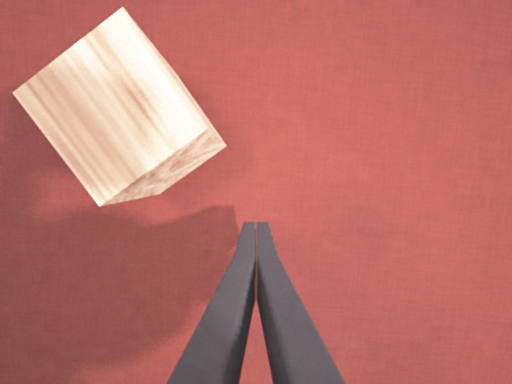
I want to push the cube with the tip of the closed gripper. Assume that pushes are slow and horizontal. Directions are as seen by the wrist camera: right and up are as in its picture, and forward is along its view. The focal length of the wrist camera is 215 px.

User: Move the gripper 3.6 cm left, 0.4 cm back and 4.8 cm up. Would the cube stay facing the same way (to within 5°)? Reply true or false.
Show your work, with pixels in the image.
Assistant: The push goes from (256, 242) to (162, 117).
In the image, it goes mostly up.
The center of mass is at (146, 125). Projected to the push's height, it's at (141, 123).
The push's line passes right of the center of mass.
Pushing up, right of the center of mass, turns it counterclockwise.
Answer: false
